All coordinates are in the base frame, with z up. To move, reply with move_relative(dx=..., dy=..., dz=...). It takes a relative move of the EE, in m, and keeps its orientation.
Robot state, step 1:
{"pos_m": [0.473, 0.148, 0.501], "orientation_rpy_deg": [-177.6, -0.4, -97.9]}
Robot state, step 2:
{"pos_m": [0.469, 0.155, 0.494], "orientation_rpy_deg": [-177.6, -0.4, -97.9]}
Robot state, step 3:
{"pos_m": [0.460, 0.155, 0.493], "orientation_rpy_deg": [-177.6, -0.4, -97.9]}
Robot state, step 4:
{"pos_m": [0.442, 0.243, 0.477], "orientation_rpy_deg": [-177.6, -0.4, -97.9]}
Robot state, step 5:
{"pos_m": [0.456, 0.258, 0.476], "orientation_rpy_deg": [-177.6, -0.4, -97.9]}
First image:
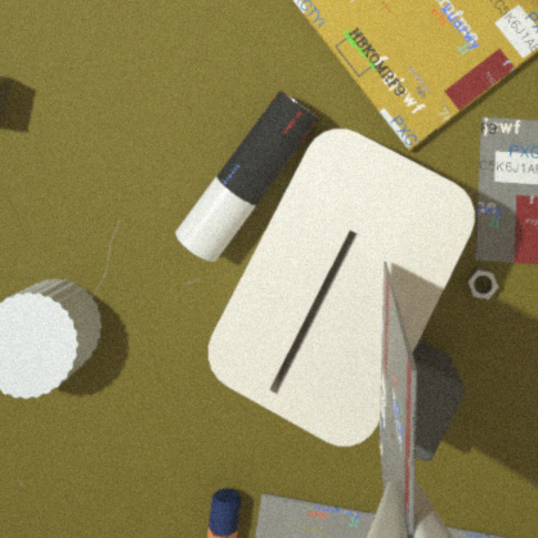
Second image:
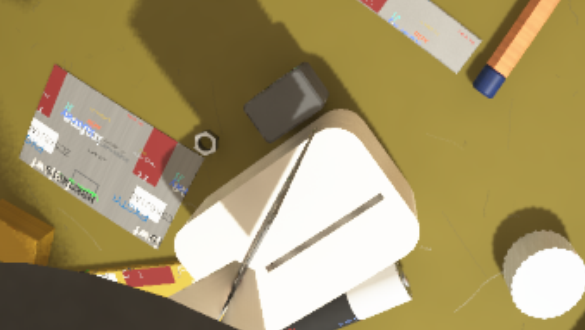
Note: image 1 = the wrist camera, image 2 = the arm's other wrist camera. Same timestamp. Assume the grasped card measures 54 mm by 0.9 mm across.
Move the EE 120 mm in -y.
move_relative(dx=0.000, dy=-0.120, dz=0.000)
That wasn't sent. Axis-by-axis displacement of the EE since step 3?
[-0.004, 0.103, -0.017]
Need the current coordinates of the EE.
[0.456, 0.258, 0.476]
